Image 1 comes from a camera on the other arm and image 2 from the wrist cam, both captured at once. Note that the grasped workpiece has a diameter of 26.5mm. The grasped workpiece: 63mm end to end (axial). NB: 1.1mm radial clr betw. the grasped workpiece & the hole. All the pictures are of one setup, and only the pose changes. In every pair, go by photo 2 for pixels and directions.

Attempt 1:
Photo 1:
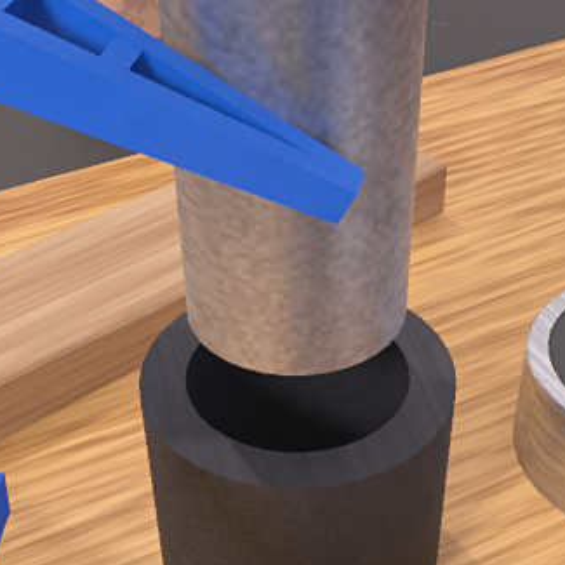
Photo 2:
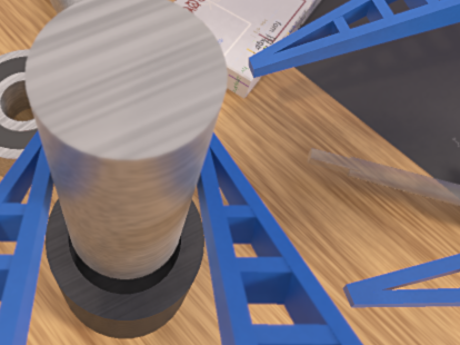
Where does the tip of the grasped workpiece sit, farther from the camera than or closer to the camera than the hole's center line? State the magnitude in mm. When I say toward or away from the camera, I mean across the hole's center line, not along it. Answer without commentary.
0.0 mm
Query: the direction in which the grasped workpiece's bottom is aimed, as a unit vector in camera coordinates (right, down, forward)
[0.00, 0.52, 0.86]

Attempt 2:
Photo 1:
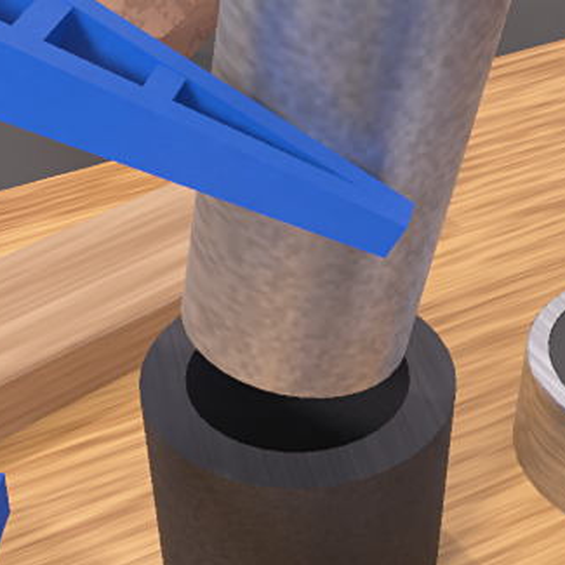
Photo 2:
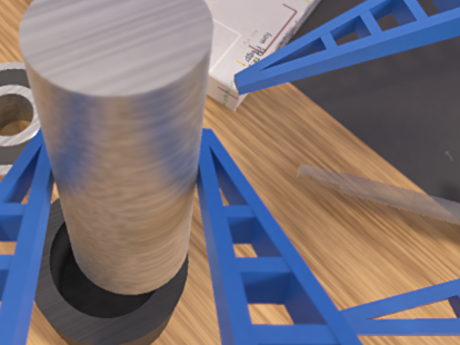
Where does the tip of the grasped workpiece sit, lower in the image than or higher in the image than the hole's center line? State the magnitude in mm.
1.1 mm higher
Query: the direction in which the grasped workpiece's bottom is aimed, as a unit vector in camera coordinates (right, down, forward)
[0.04, 0.66, 0.75]

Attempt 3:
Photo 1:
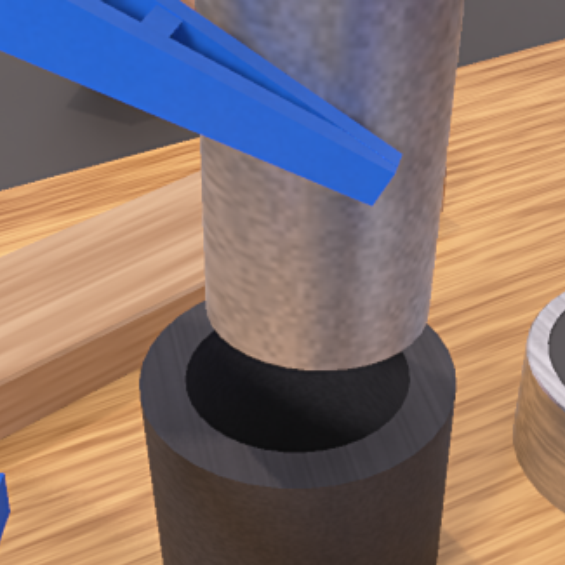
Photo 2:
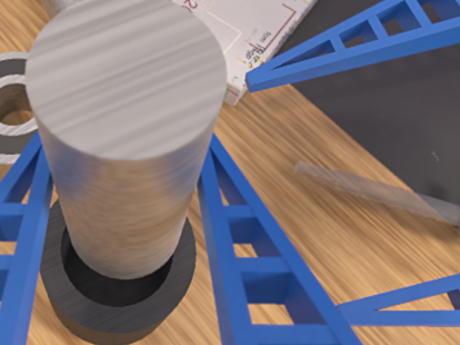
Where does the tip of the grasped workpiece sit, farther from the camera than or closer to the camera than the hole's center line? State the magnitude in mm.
3.0 mm farther
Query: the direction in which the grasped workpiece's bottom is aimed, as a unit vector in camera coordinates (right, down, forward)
[0.00, 0.52, 0.86]

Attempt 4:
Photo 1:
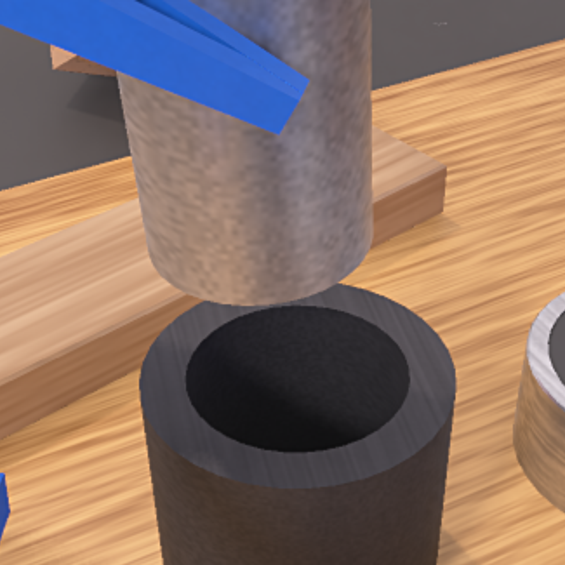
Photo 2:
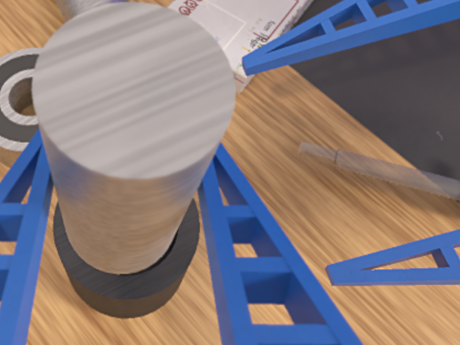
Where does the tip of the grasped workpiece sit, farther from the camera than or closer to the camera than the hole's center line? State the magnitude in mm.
4.6 mm closer
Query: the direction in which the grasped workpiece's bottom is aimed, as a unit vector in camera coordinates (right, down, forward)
[-0.03, 0.47, 0.88]
